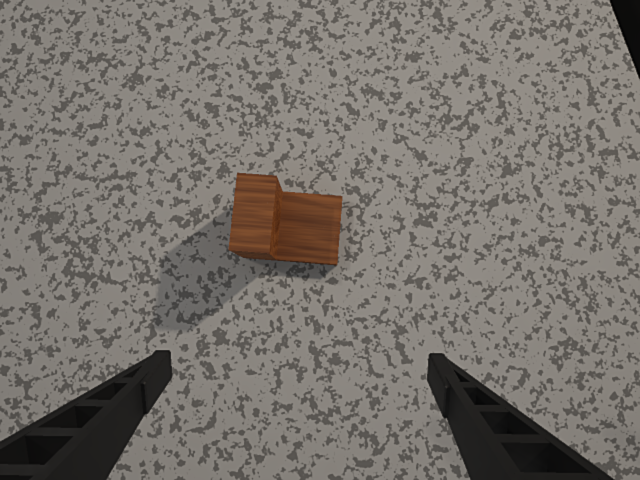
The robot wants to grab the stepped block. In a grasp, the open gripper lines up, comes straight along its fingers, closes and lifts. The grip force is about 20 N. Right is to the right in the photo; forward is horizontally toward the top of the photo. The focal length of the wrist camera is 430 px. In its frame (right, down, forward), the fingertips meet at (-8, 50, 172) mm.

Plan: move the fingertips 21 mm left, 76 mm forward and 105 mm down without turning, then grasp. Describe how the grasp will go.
It's held firmly, and lifts cleanly.
